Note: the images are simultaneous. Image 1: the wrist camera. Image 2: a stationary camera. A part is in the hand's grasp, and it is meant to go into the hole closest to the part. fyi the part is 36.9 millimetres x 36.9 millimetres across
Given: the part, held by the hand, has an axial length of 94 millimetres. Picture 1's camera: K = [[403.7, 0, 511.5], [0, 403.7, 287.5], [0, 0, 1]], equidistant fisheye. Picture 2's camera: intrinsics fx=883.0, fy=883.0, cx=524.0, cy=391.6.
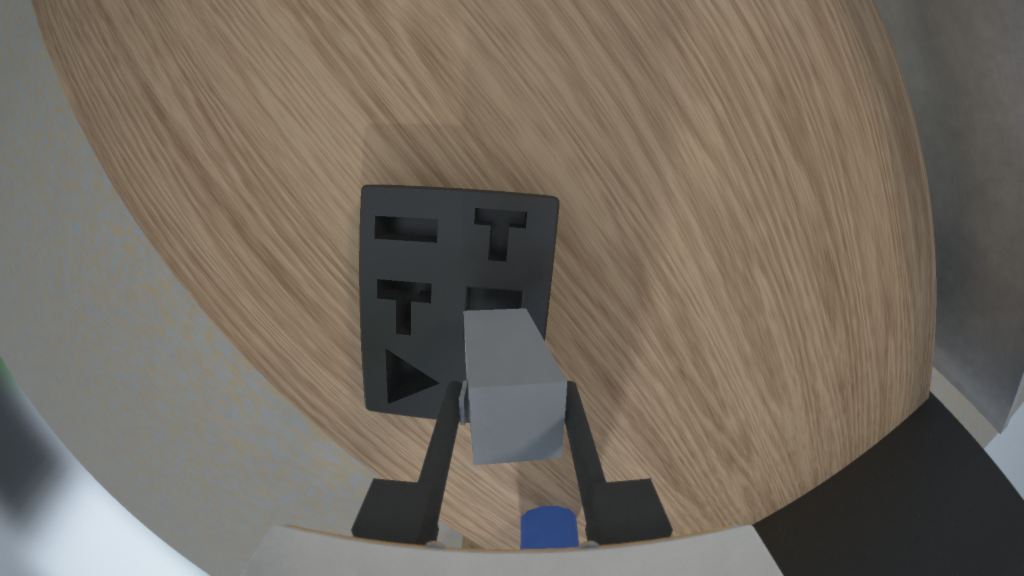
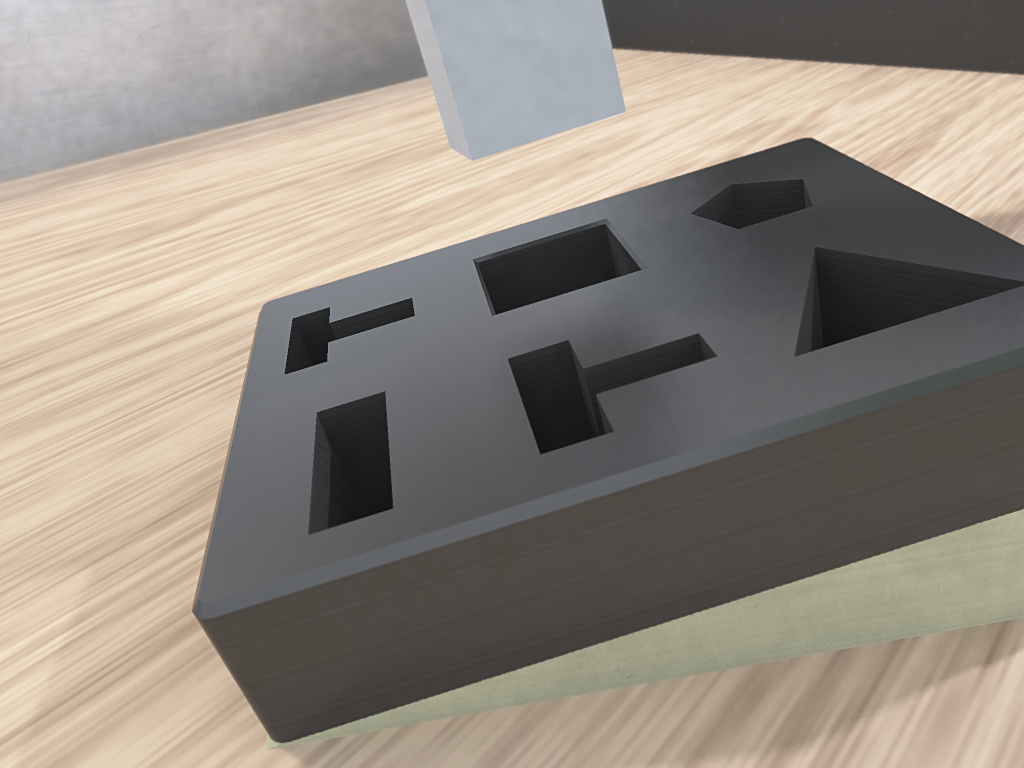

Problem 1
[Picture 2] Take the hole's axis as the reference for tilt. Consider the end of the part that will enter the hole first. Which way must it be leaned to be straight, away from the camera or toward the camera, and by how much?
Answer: Away from the camera, 7.6°
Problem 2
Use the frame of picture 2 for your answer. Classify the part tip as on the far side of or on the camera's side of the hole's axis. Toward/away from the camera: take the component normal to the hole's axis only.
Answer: Far side
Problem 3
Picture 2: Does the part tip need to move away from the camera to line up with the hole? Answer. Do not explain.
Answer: No
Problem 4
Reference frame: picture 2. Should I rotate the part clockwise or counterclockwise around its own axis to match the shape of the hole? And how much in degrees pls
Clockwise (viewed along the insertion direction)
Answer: Clockwise, 4.8°
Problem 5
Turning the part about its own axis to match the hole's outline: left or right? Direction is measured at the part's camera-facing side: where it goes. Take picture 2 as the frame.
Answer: Left
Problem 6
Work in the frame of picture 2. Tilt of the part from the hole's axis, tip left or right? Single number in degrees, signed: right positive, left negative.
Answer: 1.0
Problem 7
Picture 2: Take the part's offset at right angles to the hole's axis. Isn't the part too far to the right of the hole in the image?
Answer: Yes
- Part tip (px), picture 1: (495, 338)
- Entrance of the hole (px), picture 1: (492, 316)
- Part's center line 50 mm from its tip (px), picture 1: (505, 376)
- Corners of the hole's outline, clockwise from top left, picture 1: (467, 287), (522, 292), (517, 343), (464, 339)
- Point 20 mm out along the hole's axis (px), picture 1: (491, 326)
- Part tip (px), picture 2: (532, 130)
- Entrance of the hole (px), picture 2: (553, 263)
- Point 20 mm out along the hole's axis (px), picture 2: (535, 190)
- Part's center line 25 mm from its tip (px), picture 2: (503, 23)
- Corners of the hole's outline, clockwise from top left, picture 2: (476, 259), (604, 220), (642, 267), (495, 313)
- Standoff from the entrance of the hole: 34 mm
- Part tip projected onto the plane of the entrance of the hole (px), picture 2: (562, 255)
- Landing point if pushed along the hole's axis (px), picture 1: (497, 321)
